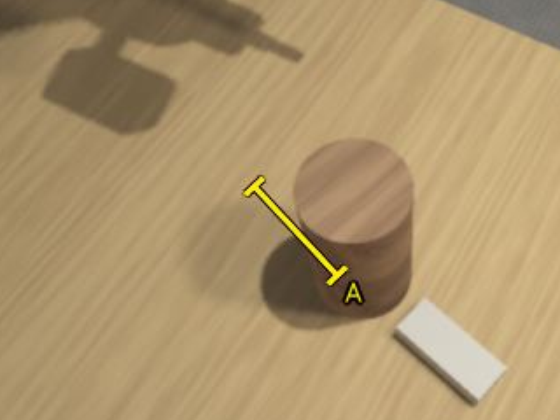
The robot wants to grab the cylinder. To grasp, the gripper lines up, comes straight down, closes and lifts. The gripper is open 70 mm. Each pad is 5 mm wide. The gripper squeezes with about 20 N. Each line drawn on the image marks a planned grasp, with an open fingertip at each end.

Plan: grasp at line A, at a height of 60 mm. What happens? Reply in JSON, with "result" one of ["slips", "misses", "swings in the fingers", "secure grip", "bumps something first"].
{"result": "bumps something first"}
